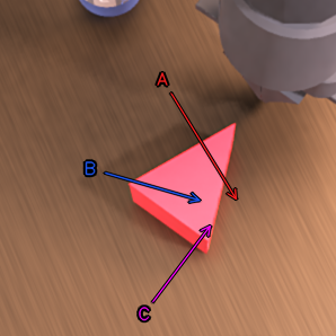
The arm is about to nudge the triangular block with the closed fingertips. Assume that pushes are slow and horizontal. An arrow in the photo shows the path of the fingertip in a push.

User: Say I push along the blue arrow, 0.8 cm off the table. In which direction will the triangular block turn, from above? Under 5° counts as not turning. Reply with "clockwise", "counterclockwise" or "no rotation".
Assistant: counterclockwise
